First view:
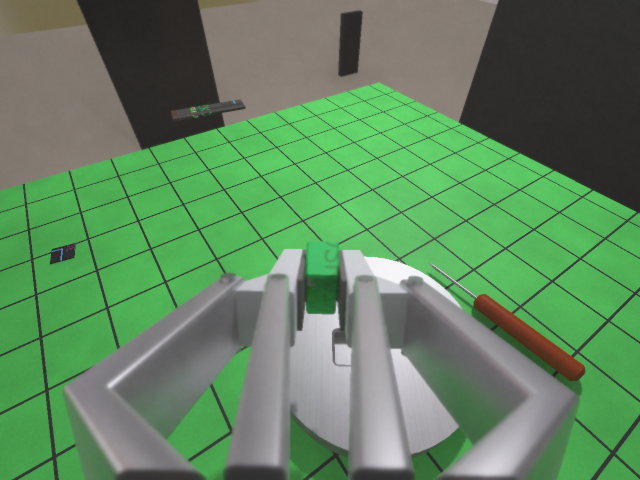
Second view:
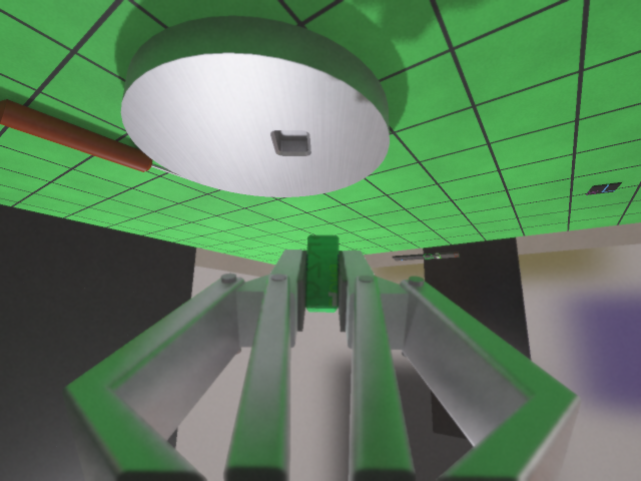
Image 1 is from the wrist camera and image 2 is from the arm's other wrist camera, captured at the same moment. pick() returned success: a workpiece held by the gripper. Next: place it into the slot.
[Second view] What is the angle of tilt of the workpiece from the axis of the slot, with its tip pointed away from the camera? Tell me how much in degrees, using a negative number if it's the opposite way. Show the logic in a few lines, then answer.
If it were straight, the workpiece would be seen about 76° from end-on
It's seen about 73° from end-on
Its tail end leans 76 - 73 = 3° toward the camera, so its tip points away from the camera
Answer: 3
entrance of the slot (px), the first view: (347, 346)
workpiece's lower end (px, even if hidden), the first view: (321, 297)
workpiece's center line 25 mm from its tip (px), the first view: (322, 263)
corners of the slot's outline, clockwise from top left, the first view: (334, 330), (359, 330), (362, 363), (335, 363)
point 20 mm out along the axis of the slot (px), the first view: (350, 327)
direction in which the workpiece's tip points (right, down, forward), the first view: [-0.02, 0.64, 0.77]
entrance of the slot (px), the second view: (291, 144)
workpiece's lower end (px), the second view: (323, 240)
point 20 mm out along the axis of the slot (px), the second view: (290, 186)
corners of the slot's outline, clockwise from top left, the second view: (273, 132), (306, 132), (308, 154), (279, 154)
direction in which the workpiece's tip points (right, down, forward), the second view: [0.03, -0.96, 0.28]
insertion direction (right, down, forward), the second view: [0.02, -0.97, 0.23]
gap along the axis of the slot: 43.2 mm
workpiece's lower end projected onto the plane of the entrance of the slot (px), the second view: (324, 146)
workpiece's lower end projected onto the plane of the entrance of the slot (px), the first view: (320, 343)
